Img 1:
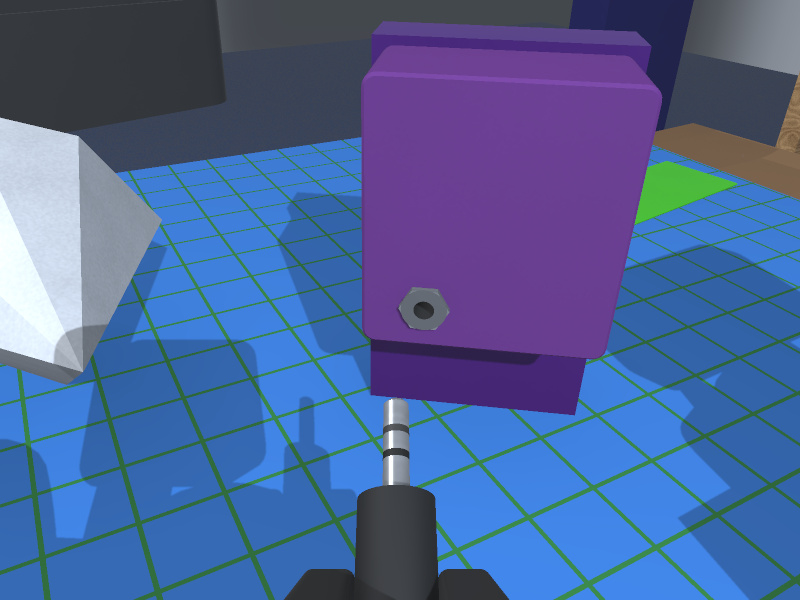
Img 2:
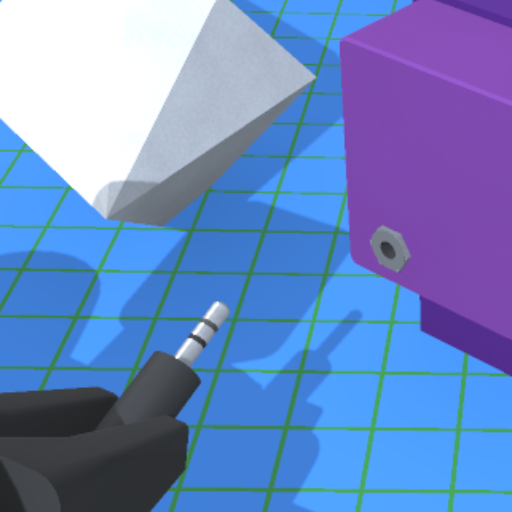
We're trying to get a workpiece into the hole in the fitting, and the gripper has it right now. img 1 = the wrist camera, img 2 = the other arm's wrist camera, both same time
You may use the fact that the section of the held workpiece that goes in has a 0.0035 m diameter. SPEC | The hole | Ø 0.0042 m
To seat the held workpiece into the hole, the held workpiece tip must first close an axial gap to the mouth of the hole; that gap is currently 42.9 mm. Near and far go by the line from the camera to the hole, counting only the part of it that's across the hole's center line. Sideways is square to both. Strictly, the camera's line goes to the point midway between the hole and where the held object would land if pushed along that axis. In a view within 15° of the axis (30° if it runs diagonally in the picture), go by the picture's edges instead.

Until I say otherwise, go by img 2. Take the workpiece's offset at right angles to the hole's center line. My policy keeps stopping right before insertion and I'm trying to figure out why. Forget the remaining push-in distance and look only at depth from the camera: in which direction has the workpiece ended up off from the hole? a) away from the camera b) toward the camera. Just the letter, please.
b

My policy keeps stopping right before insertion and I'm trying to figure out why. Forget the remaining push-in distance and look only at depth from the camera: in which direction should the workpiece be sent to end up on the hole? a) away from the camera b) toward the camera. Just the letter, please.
a

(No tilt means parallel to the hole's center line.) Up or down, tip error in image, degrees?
Up 21°

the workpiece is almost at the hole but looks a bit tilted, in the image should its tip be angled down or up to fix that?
its tip should be angled down.
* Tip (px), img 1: [396, 402]
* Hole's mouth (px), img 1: [423, 310]
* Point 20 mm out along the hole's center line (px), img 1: [413, 369]
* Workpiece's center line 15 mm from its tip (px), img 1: [396, 507]
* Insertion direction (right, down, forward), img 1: [0.13, -0.51, 0.85]
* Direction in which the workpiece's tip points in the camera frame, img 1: [0.00, -0.80, 0.60]
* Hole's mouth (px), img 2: [388, 250]
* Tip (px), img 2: [223, 305]
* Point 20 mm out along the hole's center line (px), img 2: [319, 296]
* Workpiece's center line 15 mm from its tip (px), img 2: [173, 372]
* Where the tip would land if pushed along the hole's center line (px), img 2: [384, 204]
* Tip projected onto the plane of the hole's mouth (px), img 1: [423, 260]

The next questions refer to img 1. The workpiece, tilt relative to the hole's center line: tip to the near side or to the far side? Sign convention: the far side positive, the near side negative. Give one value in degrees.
-21

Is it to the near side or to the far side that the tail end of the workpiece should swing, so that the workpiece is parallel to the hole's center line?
Near side
